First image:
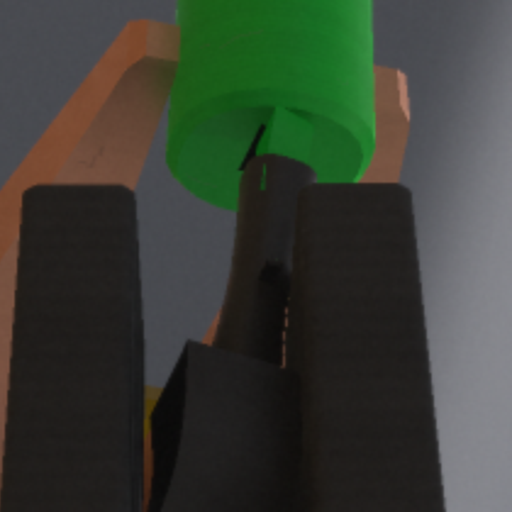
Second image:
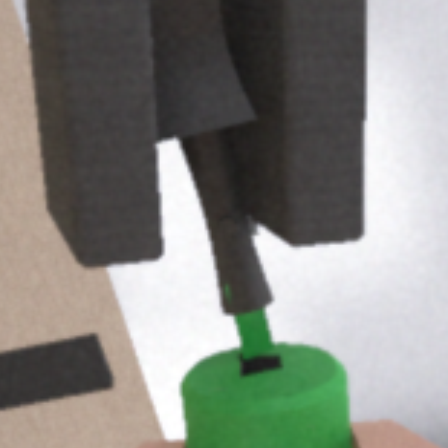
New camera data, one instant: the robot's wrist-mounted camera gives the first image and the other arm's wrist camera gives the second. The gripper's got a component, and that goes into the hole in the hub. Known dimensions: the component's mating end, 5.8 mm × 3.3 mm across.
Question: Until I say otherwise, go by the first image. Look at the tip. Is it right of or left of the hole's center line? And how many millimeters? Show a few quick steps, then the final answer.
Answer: Tip at (287, 130), hole at (274, 151)
Gap along the axis ≈ 0.4 mm
Pushed straight in, it lands at (287, 125)
Its miss has a component of 12.9 px right
Scale that way ≈ 12.89 px/mm
Offset = 12.9 / 12.89 = 1.0 mm
Final answer: 1.0 mm right

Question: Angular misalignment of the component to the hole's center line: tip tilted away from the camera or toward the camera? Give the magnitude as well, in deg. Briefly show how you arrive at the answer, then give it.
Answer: If it were straight, the component would be seen about 56° from end-on
It's seen about 54° from end-on
Its back end leans 56 - 54 = 2° toward the camera, so its tip points away from the camera
Final answer: 2° away

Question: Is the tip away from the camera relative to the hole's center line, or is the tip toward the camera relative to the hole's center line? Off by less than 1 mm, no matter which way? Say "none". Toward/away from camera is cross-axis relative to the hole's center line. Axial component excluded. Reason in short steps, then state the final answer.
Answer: The first image: tip at (287, 130), hole at (274, 151)
The second image: tip at (258, 347), hole at (260, 363)
Let g be the gap along the axis, d the offset away from the first image's camera, and s the offset to the right in the first image
s ≈ 1.0 mm
In the first image it looks -1.7 mm out along the axis: 0.84 g + 0.54 d = -1.7
In the second image it looks 1.6 mm out along the axis: 0.94 g - 0.32 d + 0.09 s = 1.6
Solving: g = 0.3 mm, d = -3.7 mm
Final answer: toward

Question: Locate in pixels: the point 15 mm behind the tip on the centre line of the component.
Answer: (255, 301)

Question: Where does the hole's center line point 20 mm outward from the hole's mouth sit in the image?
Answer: (269, 392)

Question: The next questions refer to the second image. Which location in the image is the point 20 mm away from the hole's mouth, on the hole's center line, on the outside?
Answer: (241, 156)

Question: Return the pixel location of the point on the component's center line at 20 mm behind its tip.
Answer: (209, 151)

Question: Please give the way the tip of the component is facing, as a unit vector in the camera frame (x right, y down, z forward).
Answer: [0.23, 0.90, 0.38]

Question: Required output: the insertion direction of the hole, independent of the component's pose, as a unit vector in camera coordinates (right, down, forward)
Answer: [0.09, 0.92, 0.38]

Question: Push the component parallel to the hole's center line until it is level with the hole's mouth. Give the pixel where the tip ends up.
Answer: (258, 350)

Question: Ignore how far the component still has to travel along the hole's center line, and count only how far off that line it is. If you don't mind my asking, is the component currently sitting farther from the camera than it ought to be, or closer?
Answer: farther

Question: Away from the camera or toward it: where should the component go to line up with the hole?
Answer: Toward it
